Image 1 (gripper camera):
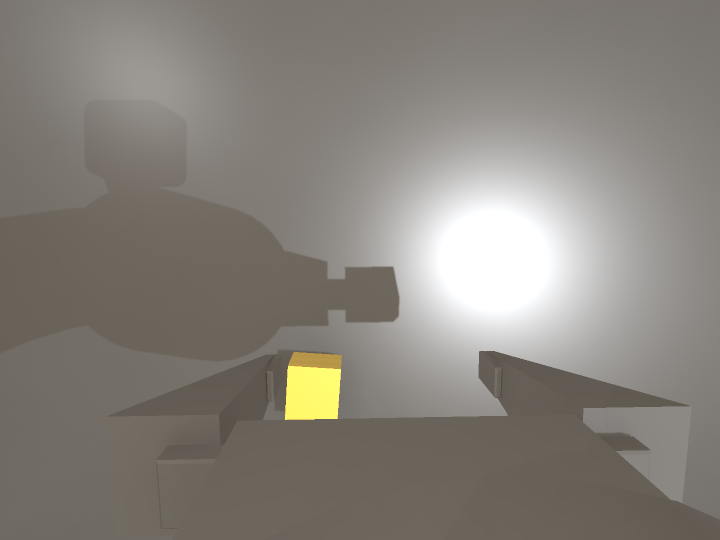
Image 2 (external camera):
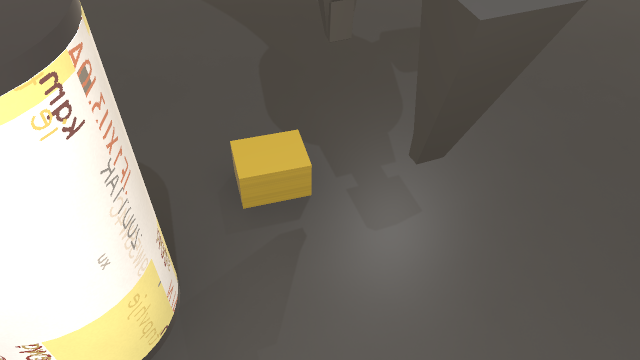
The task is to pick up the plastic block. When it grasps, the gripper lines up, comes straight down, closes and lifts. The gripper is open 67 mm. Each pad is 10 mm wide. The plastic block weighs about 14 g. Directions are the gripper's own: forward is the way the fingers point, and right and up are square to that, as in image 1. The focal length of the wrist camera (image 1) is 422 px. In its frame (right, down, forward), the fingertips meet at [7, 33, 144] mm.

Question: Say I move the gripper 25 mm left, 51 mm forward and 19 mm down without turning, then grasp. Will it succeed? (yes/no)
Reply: yes

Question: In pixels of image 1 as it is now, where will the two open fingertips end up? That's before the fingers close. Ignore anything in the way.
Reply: [247, 368] and [391, 366]

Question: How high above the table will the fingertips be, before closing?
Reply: 16 mm

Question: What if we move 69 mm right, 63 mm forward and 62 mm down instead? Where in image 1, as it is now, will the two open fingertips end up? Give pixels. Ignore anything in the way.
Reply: [441, 437] and [570, 435]

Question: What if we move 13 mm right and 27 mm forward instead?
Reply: [326, 342] and [490, 340]
